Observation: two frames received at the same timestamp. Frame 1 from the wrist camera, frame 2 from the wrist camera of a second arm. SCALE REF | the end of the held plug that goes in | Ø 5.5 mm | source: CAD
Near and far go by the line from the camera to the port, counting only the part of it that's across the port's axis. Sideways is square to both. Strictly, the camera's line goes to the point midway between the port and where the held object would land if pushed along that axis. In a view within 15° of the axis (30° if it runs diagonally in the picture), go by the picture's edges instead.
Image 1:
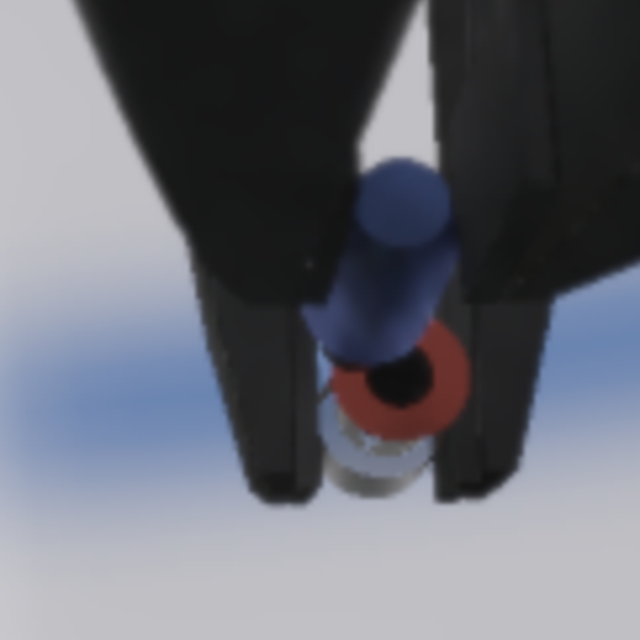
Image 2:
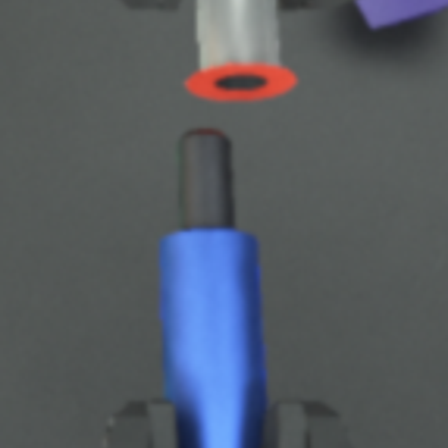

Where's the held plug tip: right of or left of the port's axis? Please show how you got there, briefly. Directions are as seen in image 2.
Leading end at (203, 134), port at (241, 82)
Gap along the axis ≈ 6.0 mm
Pushed straight in, it lands at (201, 78)
Its miss has a component of 39.8 px left
Scale that way ≈ 9.64 px/mm
Offset = 39.8 / 9.64 = 4.1 mm
So: left
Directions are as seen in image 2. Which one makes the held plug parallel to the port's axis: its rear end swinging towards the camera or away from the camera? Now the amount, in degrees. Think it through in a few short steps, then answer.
Leading end at (203, 134)
20 mm back along its center line: (212, 334)
If it were straight, that would be at (212, 334)
The difference has a component of 0.0 px towards the camera
At about 1.71 px/mm, that's 0.0 / 1.71 = 0.0 mm
Its rear end leans asin(0.0 / 20) = 0° that way
So: 0 degrees
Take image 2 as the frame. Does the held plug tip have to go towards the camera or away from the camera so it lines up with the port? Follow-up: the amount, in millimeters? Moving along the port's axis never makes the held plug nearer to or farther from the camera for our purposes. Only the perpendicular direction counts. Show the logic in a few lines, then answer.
Image 2: leading end at (203, 134), port at (241, 82)
Image 1: leading end at (353, 342), port at (399, 374)
Let g be the gap along the axis, d the offset away from image 2's camera, and s the offset to the right in image 2
s ≈ -4.1 mm
In image 2 it looks 5.1 mm out along the axis: 0.94 g + 0.33 d + 0.01 s = 5.1
In image 1 it looks 0.9 mm out along the axis: 0.29 g - 0.8 d + 0.53 s = 0.9
Solving: g = 6.0 mm, d = -1.6 mm
So: 1.6 mm away
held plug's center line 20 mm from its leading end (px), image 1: (380, 265)
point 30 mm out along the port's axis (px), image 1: (449, 261)
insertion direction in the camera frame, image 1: [0.00, 0.32, 0.95]
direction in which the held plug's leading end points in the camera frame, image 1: [0.00, 0.32, 0.95]
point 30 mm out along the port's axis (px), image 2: (258, 379)
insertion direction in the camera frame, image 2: [0.00, -0.91, 0.41]
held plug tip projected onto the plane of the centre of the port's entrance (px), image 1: (345, 362)
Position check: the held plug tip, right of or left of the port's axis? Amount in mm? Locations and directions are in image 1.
4.4 mm left
